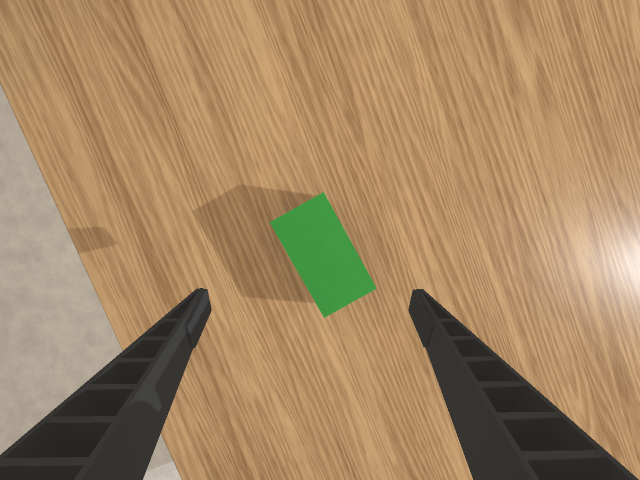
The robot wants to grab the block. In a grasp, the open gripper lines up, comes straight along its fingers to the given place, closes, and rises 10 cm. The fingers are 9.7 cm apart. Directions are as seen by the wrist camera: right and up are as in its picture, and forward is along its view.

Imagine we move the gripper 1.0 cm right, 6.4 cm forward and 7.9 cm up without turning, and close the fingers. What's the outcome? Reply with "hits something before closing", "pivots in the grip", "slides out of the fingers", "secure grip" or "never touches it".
never touches it

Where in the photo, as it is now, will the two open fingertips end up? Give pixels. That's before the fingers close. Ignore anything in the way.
(258, 167) and (395, 169)

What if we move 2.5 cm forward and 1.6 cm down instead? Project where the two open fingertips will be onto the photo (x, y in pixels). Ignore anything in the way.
(226, 319) and (396, 319)

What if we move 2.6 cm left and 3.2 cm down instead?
(156, 366) and (357, 365)

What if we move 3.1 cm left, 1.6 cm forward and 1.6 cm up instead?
(162, 263) and (343, 264)

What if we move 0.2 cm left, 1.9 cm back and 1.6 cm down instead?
(188, 347) and (420, 347)
